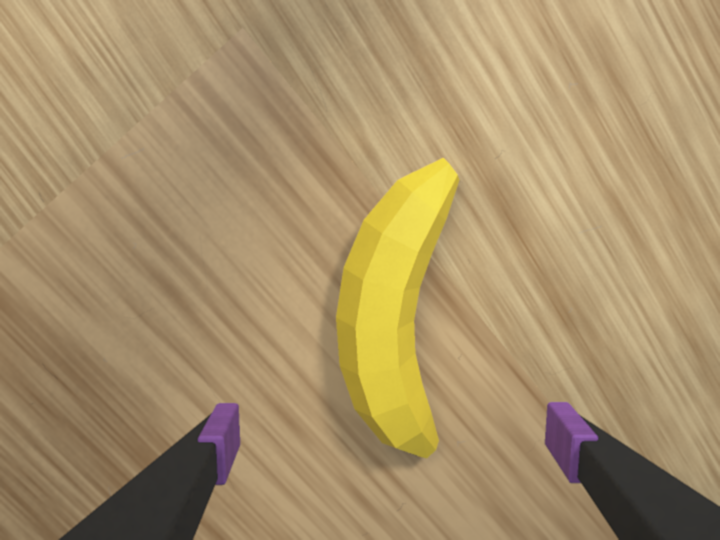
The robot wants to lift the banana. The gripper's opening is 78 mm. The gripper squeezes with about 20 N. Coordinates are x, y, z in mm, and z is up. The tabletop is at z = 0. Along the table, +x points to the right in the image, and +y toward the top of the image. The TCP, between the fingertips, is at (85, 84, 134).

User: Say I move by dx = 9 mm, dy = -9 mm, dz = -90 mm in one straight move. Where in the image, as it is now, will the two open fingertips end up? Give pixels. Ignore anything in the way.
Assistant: (304, 344) and (495, 343)

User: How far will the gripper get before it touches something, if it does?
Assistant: All the way

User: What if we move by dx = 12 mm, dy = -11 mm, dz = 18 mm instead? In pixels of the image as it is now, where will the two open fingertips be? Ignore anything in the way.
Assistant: (279, 503) and (618, 501)

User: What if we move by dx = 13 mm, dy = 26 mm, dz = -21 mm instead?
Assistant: (296, 304) and (572, 303)

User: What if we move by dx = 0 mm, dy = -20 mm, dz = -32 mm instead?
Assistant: (262, 438) and (509, 437)

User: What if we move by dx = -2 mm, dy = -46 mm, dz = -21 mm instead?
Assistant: (252, 533) and (506, 532)

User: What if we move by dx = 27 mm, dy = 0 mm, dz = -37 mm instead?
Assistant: (348, 370) and (594, 370)

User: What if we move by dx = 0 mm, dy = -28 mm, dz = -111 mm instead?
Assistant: (289, 370) and (462, 370)
